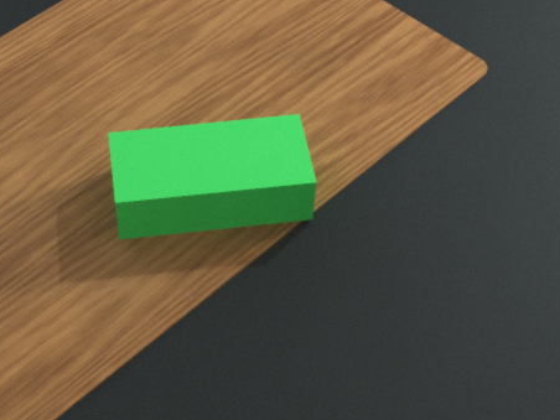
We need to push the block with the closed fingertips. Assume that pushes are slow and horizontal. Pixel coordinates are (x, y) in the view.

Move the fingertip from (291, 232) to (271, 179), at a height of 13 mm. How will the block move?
It slides, and turns counterclockwise by about 25° (seen from above).

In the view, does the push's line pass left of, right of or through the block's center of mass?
Right of it

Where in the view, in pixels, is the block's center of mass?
(210, 176)

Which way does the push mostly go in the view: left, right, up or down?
up
